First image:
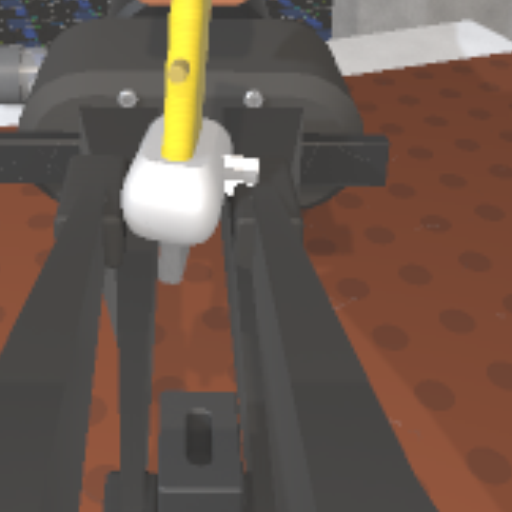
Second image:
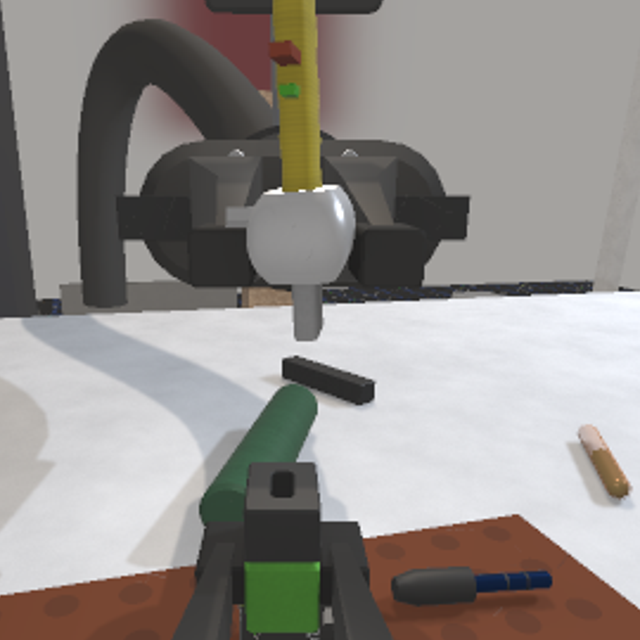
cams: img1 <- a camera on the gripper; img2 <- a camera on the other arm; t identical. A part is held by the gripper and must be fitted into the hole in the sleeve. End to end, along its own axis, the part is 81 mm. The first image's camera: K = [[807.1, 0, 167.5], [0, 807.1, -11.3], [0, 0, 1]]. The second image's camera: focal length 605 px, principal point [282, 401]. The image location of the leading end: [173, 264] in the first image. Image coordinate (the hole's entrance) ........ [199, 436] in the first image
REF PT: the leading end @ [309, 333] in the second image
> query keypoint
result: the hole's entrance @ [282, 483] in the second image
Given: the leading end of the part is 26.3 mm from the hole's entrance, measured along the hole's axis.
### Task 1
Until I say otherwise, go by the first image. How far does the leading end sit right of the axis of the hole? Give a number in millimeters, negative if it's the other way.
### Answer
-3.9

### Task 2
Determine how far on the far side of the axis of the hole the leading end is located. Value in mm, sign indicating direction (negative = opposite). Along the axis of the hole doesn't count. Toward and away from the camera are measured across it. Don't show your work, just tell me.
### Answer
4.3

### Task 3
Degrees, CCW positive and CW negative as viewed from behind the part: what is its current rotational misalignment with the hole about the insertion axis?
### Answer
-10°

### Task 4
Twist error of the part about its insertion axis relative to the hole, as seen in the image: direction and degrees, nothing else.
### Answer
clockwise 10°

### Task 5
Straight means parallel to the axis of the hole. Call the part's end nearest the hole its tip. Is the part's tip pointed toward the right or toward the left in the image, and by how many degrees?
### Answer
Toward the left, 3°

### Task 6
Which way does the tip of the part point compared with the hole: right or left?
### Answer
Left

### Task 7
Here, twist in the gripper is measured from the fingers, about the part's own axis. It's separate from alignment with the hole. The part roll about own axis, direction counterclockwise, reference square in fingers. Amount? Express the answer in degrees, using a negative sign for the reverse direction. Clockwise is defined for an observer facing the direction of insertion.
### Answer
-10

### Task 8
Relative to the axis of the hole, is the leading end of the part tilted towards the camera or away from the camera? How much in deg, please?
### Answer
2° towards

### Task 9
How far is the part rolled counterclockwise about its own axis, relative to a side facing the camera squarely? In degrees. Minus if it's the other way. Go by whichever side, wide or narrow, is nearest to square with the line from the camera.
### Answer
-8
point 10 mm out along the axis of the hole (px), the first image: [200, 381]
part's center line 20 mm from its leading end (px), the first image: [182, 135]
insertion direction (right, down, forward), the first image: [0.00, 0.95, 0.32]
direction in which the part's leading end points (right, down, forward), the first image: [-0.06, 0.96, 0.29]
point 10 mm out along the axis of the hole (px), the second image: [282, 427]
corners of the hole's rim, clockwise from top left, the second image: [271, 471], [293, 471], [294, 497], [270, 497]
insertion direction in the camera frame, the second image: [0.00, 0.94, 0.34]
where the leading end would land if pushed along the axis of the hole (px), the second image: [306, 496]
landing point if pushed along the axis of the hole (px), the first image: [173, 411]
